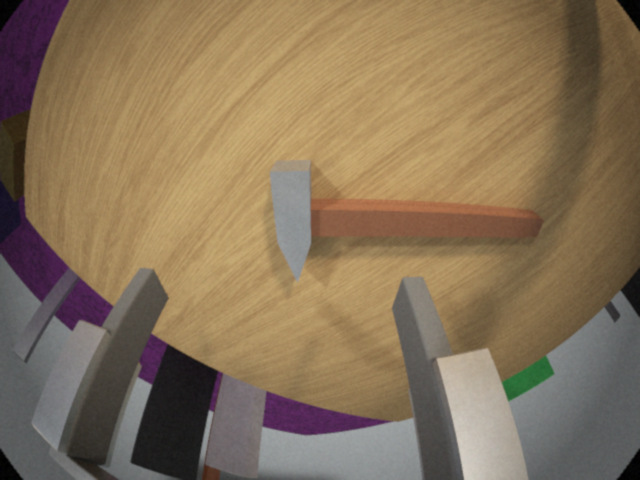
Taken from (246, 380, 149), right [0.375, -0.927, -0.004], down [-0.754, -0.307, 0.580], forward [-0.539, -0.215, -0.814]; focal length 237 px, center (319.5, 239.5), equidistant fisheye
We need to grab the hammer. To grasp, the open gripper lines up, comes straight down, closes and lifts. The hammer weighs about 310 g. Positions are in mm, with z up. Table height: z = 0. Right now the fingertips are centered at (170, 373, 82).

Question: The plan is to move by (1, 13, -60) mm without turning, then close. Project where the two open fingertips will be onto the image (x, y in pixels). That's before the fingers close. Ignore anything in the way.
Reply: (189, 210) and (354, 210)

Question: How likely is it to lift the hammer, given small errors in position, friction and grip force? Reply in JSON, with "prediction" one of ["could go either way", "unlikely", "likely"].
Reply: {"prediction": "could go either way"}
